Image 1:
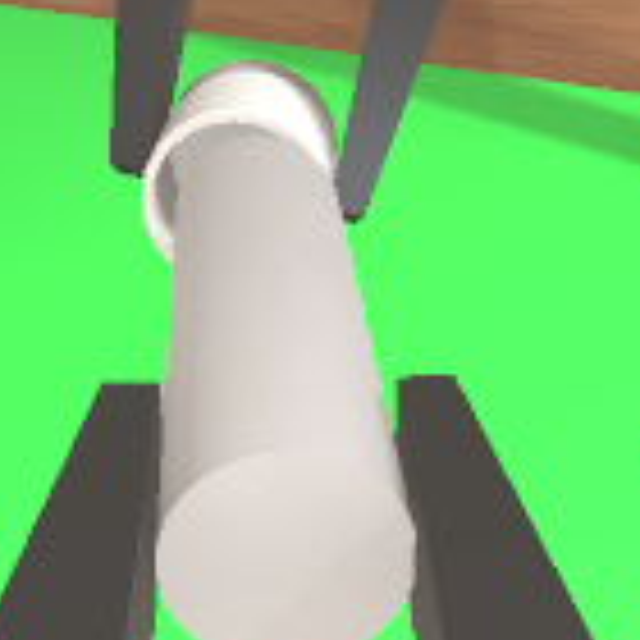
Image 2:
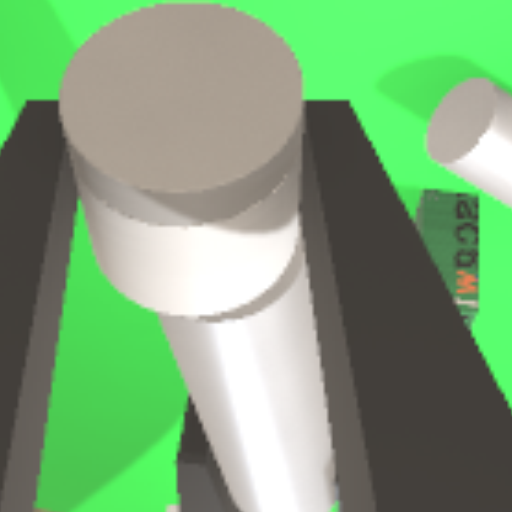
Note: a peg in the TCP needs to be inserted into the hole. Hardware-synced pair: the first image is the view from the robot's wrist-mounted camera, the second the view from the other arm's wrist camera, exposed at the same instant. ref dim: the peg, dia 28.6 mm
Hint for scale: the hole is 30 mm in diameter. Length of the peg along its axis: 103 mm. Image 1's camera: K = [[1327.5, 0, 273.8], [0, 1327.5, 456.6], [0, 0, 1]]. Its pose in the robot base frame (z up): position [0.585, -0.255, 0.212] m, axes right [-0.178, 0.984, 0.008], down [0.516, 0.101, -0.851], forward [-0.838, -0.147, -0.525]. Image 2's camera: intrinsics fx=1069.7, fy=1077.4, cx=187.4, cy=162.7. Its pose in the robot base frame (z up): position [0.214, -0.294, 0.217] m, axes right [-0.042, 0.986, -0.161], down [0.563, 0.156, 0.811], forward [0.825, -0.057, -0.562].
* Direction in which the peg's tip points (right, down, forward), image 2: [-0.17, -0.59, -0.79]
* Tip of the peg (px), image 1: (257, 215)
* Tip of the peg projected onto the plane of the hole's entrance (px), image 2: (220, 228)
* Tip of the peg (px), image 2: (221, 245)
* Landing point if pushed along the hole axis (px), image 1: (259, 204)
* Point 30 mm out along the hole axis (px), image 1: (216, 270)

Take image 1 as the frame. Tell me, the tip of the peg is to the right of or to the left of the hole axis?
Right

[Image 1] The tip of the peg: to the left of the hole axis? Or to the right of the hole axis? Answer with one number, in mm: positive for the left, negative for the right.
-4
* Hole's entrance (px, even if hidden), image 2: (194, 224)

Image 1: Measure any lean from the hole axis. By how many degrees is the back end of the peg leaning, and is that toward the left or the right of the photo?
7°, toward the right.

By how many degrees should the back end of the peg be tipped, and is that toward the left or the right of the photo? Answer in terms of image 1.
7°, toward the left.
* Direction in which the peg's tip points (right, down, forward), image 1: [-0.04, -0.52, 0.85]
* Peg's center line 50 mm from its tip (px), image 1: (268, 343)
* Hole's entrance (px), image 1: (235, 204)
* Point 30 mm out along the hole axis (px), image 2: (202, 312)
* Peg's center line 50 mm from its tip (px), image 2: (258, 375)

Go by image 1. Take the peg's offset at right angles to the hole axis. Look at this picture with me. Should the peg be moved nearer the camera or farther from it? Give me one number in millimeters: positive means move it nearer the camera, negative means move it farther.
-1 mm

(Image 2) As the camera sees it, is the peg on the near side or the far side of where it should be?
the near side

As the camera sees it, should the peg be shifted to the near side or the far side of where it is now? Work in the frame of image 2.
the far side
